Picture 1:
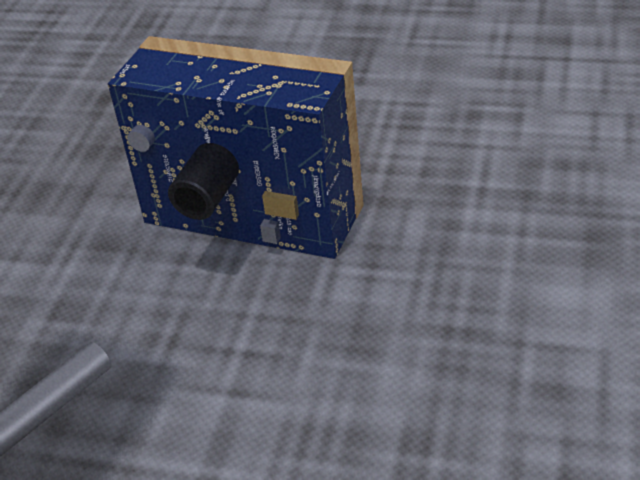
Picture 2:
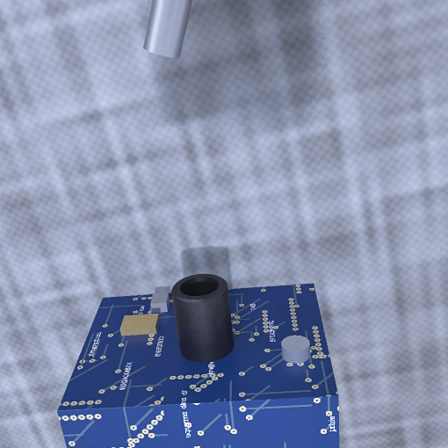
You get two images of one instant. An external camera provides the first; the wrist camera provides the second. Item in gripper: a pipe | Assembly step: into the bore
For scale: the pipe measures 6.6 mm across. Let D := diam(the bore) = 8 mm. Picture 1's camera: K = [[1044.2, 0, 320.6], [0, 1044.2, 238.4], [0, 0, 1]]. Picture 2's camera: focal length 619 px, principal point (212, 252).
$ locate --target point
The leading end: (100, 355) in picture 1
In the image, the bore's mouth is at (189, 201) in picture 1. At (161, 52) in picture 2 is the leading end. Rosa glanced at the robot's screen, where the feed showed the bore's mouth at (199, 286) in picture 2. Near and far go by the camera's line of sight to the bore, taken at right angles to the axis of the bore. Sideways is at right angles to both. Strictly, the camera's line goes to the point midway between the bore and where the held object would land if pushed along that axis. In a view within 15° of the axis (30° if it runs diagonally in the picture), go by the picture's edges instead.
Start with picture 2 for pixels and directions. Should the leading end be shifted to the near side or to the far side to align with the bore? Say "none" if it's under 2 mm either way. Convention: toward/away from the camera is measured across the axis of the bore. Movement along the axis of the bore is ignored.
Near side

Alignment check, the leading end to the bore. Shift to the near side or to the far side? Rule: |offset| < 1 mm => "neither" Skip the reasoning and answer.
Near side

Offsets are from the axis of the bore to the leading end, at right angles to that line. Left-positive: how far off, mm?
1.5 mm

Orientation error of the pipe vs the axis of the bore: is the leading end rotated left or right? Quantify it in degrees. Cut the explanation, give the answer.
19.9° left

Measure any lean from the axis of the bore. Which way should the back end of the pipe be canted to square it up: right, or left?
It should be canted left.
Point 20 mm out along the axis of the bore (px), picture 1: (149, 259)
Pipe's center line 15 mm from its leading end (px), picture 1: (40, 402)
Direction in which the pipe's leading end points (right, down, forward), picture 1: [0.65, -0.54, 0.53]
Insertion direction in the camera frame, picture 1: [0.35, -0.65, 0.68]
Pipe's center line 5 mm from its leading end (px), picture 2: (167, 22)
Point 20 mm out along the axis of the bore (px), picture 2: (187, 193)
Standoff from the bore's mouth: 45.6 mm
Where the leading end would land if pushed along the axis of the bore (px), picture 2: (191, 280)
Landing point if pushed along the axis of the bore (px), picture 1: (198, 211)
